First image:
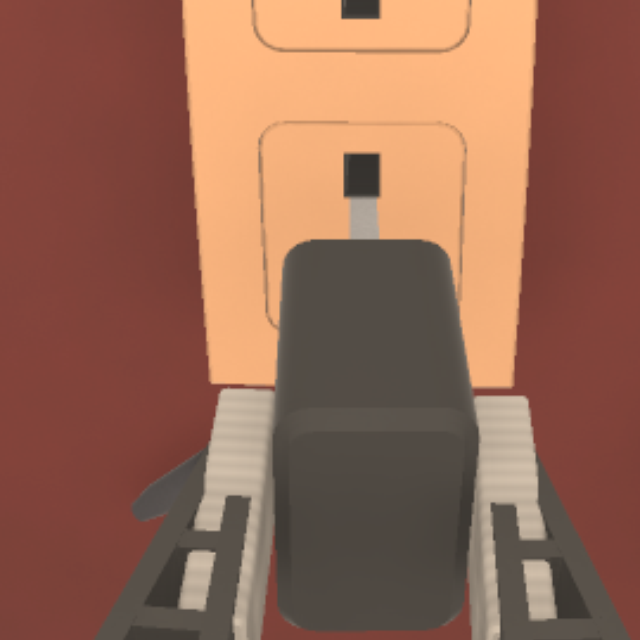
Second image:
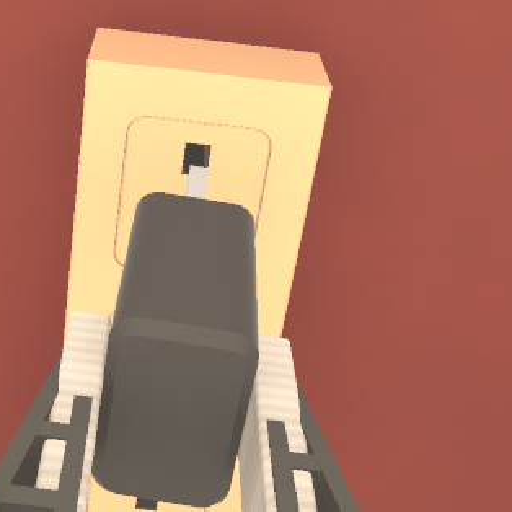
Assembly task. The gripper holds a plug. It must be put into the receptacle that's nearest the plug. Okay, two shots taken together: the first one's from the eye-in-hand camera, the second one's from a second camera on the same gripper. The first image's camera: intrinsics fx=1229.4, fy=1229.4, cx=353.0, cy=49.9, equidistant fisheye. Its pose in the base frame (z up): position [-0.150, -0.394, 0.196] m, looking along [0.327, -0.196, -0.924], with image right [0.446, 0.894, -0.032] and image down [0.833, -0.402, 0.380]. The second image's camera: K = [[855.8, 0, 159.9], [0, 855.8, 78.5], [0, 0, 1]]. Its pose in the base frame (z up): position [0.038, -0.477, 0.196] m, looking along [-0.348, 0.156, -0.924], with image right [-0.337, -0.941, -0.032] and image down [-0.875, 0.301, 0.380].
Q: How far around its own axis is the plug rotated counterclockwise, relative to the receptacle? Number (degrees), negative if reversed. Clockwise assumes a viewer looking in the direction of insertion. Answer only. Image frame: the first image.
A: -1.2

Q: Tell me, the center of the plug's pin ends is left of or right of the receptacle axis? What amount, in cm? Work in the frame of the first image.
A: 0.0 cm

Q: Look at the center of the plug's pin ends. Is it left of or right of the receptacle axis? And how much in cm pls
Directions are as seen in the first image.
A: 0.0 cm

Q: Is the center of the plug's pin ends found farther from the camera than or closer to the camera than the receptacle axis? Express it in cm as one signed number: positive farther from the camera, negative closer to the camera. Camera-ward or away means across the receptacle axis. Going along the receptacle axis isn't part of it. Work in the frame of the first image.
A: 0.1

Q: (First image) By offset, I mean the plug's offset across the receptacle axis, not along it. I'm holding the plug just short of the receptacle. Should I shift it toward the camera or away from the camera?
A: I should shift it toward the camera.

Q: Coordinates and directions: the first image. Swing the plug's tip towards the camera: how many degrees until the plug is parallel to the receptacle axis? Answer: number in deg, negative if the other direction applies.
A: 1.1

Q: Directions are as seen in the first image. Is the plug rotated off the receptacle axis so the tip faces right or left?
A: Left

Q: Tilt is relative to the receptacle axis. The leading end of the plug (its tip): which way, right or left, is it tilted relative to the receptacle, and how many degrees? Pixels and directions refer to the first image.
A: Left, 2.8°
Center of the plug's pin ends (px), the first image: [361, 274]
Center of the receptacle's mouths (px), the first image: [362, 234]
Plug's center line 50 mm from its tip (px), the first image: [371, 486]
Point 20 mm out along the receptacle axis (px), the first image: [358, 302]
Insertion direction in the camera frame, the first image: [0.03, -0.38, 0.92]
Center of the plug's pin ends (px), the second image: [190, 221]
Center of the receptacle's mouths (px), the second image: [190, 201]
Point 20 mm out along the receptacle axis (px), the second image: [190, 250]
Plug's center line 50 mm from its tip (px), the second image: [174, 382]
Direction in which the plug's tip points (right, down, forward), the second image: [0.08, -0.39, 0.92]
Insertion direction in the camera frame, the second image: [0.03, -0.38, 0.92]
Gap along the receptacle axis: 1.0 cm
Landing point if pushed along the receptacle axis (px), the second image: [190, 197]
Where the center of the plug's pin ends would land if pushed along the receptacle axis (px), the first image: [363, 240]
